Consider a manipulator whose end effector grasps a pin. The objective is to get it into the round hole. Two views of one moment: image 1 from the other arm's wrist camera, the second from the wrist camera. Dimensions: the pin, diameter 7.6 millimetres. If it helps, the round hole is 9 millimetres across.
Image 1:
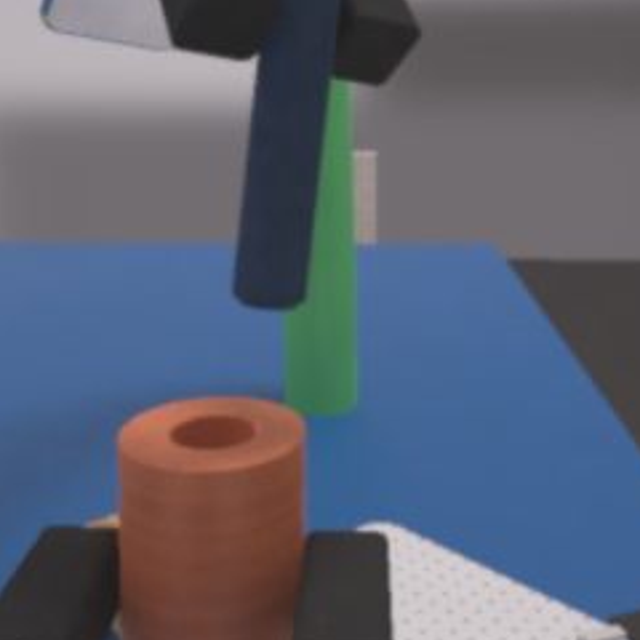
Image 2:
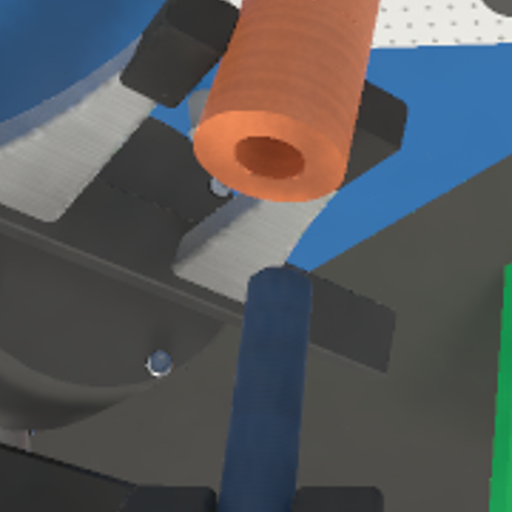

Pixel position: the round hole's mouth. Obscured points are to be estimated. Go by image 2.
[269, 159]
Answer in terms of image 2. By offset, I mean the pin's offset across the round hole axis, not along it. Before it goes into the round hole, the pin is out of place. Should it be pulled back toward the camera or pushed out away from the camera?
Pulled back
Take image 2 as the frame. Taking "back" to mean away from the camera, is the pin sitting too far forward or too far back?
too far back
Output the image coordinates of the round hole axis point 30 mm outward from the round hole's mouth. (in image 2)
[203, 395]
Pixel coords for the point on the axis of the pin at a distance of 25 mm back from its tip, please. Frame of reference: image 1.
[295, 57]
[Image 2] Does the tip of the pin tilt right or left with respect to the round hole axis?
left
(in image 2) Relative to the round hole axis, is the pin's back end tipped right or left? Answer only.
right
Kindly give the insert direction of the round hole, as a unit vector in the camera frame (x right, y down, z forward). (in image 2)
[0.12, -0.77, 0.63]
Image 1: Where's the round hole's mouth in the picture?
[213, 430]
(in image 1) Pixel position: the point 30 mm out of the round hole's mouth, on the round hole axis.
[212, 141]
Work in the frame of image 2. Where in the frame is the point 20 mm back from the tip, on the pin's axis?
[262, 452]
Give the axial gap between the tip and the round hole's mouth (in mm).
14 mm
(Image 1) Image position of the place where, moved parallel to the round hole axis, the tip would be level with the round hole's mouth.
[267, 435]
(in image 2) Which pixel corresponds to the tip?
[281, 277]
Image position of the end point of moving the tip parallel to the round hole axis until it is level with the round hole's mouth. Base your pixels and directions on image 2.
[304, 182]
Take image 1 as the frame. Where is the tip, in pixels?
[267, 304]
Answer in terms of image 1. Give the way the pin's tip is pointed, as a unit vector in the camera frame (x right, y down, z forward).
[-0.11, 0.99, 0.04]
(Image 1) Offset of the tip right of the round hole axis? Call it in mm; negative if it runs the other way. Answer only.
6
